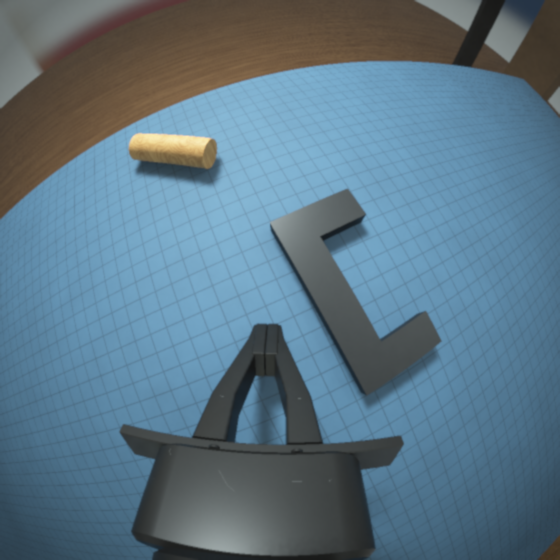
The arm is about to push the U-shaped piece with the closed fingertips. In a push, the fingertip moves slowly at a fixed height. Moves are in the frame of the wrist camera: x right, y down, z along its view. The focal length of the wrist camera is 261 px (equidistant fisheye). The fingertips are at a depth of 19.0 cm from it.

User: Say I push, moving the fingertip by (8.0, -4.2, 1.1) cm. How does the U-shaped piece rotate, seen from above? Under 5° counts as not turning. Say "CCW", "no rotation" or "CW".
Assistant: no rotation
